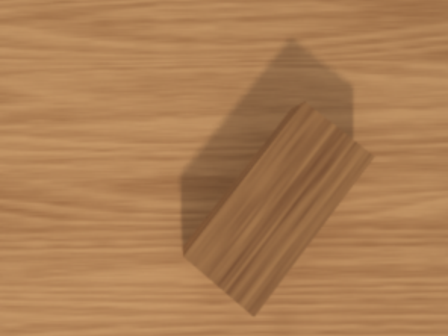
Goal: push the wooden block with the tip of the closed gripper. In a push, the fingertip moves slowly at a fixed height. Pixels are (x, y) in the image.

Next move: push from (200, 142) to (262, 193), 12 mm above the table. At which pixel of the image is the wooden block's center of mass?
(274, 203)

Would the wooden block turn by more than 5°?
No.
